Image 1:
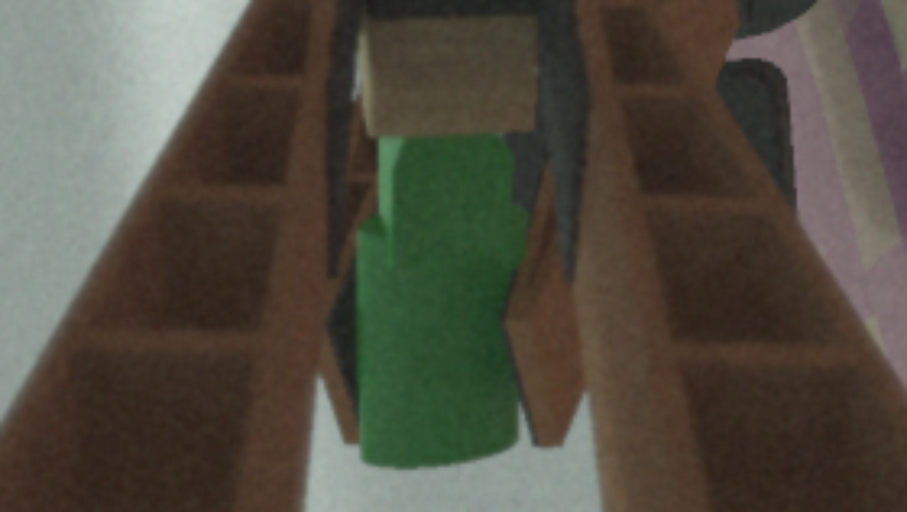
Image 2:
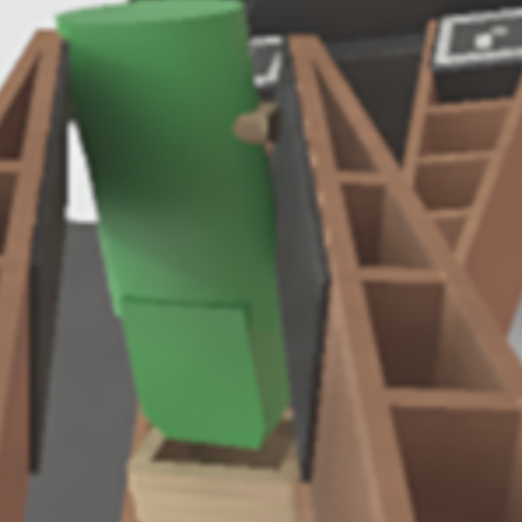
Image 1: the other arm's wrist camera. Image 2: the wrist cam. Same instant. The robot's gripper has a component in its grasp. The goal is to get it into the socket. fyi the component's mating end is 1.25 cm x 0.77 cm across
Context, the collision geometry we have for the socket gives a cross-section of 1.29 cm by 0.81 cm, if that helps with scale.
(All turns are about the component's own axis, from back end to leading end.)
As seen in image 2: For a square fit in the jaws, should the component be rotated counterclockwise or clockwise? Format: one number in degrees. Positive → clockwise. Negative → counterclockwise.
-28
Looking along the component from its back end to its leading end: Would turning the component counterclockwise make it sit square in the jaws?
yes
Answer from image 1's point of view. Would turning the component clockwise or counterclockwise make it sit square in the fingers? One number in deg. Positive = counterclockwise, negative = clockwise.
-28
